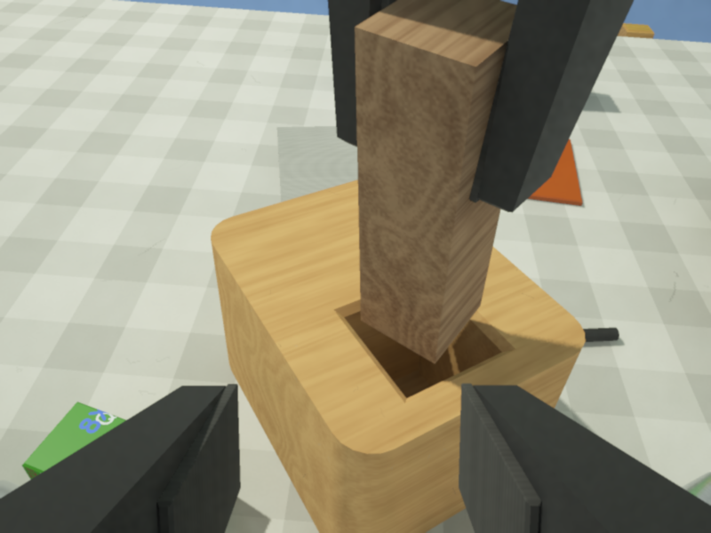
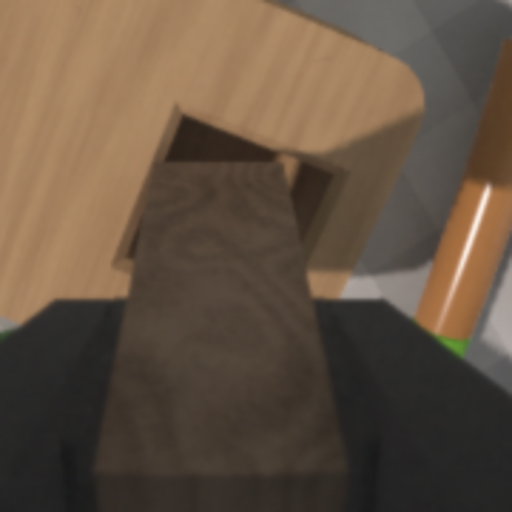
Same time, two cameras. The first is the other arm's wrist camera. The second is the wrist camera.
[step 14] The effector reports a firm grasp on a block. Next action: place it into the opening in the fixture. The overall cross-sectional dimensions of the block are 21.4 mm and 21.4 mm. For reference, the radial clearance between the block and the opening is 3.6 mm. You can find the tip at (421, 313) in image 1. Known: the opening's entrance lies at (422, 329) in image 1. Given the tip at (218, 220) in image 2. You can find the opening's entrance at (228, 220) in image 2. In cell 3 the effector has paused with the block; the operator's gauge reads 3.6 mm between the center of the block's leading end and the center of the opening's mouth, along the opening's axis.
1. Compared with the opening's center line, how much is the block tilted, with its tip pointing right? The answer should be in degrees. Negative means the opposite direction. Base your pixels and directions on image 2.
0
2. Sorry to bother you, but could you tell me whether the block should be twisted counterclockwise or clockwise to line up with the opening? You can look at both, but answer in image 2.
Clockwise
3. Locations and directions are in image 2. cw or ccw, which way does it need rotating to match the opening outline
cw
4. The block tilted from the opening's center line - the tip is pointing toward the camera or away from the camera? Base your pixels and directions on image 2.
toward
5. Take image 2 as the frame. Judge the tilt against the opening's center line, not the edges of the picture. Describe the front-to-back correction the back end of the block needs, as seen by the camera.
Leaning toward the camera
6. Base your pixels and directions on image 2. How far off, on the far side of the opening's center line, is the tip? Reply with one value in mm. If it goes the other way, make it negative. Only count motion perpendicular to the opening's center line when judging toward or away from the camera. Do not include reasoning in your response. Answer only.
-1.3
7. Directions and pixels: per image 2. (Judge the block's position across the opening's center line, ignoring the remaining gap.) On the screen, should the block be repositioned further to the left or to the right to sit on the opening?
It should be repositioned further to the right.
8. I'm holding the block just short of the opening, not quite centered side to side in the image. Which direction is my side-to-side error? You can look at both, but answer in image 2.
Leftward.
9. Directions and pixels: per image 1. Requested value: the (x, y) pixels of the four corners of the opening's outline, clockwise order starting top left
(344, 311), (434, 276), (504, 346), (407, 393)
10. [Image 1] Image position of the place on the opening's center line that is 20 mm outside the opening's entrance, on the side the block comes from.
(433, 269)
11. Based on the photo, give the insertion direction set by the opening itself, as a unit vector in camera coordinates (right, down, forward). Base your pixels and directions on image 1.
[-0.05, 0.74, 0.67]
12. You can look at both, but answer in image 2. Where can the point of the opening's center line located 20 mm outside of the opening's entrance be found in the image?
(230, 262)
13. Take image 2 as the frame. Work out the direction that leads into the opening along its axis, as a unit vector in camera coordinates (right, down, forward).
[-0.01, -0.22, 0.97]
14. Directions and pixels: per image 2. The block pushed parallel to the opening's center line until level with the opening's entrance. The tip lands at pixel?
(218, 213)
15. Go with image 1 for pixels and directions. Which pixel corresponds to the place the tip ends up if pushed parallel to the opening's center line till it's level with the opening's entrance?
(419, 322)
